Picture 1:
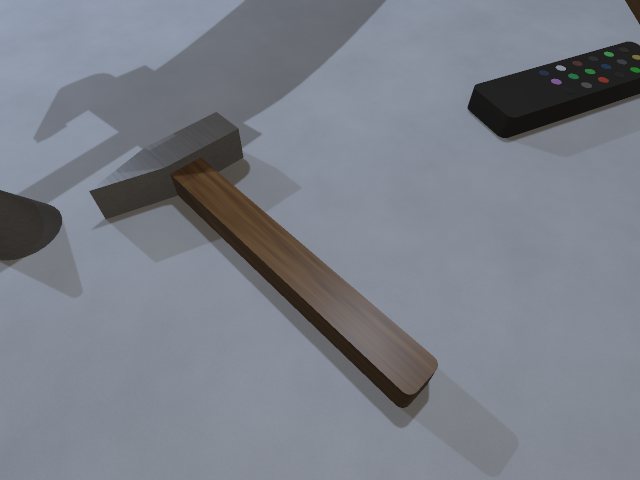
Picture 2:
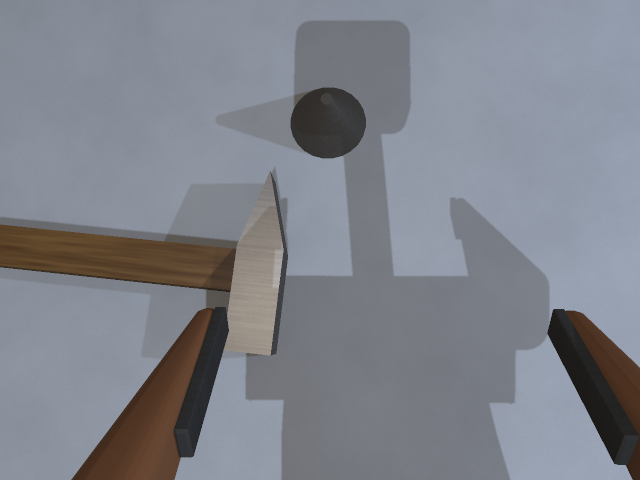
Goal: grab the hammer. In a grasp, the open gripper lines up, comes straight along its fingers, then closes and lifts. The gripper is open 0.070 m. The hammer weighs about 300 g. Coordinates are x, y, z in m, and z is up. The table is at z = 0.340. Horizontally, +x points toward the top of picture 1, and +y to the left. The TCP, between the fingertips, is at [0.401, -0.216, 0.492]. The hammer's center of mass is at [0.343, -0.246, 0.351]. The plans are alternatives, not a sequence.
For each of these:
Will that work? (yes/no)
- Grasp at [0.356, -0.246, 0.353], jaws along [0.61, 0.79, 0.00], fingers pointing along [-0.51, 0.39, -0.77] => yes
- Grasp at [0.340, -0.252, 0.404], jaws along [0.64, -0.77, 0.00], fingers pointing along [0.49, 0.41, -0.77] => no
